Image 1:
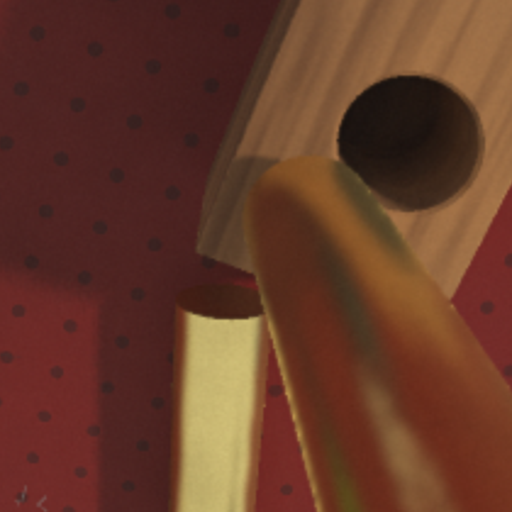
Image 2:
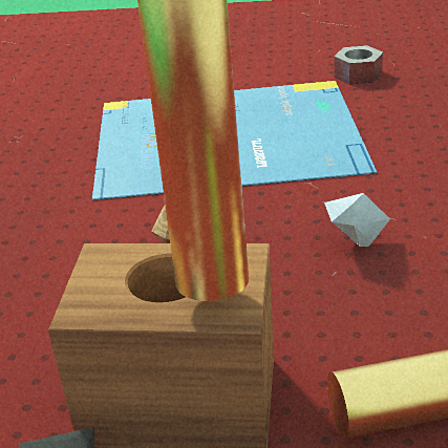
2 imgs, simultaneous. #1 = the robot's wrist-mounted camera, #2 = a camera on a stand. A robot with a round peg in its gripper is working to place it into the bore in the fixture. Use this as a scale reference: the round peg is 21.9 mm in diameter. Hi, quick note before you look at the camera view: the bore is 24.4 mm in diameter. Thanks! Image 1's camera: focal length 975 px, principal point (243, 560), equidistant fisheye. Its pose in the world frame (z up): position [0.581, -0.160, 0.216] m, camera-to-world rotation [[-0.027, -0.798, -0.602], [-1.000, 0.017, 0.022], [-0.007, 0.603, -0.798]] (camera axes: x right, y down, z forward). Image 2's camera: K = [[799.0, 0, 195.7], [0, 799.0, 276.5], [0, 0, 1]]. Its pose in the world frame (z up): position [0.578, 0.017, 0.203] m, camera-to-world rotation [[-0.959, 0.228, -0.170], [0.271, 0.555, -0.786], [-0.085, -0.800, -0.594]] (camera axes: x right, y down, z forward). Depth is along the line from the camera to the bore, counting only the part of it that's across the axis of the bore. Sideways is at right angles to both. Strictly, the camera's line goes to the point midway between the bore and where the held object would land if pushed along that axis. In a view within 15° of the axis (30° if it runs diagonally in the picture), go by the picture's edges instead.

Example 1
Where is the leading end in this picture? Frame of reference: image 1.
(308, 218)
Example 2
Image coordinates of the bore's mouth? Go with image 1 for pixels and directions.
(409, 145)
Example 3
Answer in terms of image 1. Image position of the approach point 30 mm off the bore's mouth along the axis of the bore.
(440, 192)
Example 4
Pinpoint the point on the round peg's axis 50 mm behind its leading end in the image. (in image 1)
(368, 343)
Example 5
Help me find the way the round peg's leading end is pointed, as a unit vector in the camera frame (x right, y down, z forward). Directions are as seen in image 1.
[-0.08, -0.61, 0.79]
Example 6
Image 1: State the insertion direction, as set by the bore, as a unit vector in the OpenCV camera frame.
[0.01, -0.60, 0.80]
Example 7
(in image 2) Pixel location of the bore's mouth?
(165, 277)
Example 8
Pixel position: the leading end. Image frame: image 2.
(212, 280)
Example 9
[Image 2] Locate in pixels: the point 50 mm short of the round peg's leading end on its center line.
(195, 121)
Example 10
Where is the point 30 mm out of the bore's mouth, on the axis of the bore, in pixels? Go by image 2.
(154, 196)
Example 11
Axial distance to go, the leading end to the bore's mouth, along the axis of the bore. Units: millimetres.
7.5 mm
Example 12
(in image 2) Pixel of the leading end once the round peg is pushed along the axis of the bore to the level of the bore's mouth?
(214, 300)
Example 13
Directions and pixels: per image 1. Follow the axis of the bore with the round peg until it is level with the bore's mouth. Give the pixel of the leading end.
(306, 206)
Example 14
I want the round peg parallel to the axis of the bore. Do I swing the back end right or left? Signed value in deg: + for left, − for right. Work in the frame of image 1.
5
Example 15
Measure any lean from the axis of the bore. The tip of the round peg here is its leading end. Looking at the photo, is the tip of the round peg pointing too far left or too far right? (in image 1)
It's pointing too far left.
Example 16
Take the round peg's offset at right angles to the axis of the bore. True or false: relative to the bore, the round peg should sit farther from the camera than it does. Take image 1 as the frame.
False
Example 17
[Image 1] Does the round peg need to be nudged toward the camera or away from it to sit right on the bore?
Toward it
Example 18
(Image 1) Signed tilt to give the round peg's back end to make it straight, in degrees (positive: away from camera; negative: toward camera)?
-2°
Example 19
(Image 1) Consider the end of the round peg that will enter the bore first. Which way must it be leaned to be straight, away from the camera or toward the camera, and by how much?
Away from the camera, 2°
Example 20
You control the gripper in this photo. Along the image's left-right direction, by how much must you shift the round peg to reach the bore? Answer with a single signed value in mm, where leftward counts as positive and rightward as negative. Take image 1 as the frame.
-20.3 mm
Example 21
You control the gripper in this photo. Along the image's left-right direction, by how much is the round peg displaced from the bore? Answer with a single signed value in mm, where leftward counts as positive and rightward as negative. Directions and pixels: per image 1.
+20.3 mm
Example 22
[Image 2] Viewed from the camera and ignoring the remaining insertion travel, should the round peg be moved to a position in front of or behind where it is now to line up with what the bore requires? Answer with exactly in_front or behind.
behind
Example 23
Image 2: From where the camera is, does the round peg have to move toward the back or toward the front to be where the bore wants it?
back
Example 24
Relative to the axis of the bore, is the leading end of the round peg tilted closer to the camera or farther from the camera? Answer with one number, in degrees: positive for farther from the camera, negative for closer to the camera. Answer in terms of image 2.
-5
